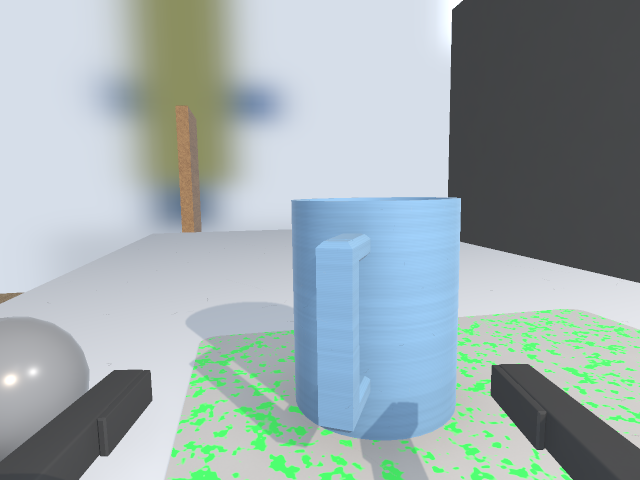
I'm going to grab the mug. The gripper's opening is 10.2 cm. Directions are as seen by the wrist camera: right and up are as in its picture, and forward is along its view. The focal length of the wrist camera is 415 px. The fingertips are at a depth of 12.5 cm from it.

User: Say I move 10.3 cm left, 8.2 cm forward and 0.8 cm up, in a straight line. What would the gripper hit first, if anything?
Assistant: The ball

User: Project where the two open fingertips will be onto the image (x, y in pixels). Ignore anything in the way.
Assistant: (13, 310) and (217, 307)

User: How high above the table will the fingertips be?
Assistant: 4.1 cm
